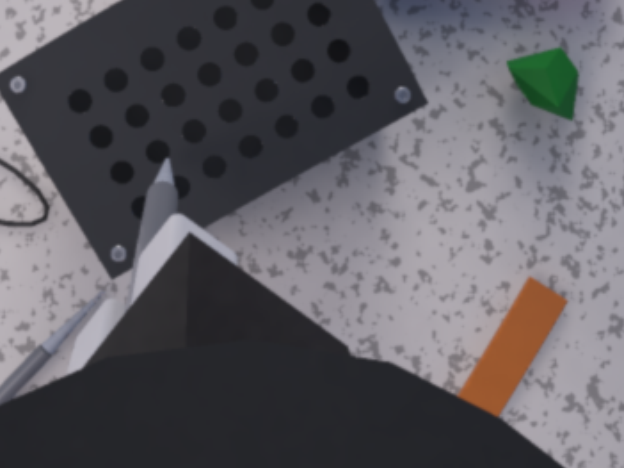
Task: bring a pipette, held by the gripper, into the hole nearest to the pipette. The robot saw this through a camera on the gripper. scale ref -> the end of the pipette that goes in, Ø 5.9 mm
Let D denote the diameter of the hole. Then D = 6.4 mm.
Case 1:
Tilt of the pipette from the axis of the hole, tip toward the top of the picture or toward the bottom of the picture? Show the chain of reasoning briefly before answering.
Tip at [167, 160]
50 mm back along its center line: [159, 218]
If it were straight, that would be at [165, 187]
The difference has a component of 30.5 px toward the bottom of the picture
At about 4.75 px/mm, that's 30.5 / 4.75 = 6.4 mm
Its rear end leans asin(6.4 / 50) = 7° that way, so its tip points toward the top of the picture
=> up

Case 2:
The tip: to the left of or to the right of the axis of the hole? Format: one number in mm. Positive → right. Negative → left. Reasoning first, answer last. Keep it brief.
Tip at [167, 160], hole at [157, 152]
Gap along the axis ≈ 5.9 mm
Pushed straight in, it lands at [167, 158]
Its miss has a component of 9.7 px right
Scale that way ≈ 3.79 px/mm
Offset = 9.7 / 3.79 = 2.6 mm
=> 2.6

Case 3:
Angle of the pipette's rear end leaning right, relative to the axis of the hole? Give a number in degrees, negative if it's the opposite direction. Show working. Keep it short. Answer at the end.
Tip at [167, 160]
50 mm back along its center line: [159, 218]
If it were straight, that would be at [165, 187]
The difference has a component of 6.1 px left
At about 4.81 px/mm, that's 6.1 / 4.81 = 1.3 mm
Its rear end leans asin(1.3 / 50) = 1° that way, so its tip points right
=> -1
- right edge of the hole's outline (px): [170, 151]
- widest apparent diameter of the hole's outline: 24 px
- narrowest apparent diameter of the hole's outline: 24 px
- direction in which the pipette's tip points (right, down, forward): [0.00, -0.38, 0.93]
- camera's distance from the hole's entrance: 25.6 cm
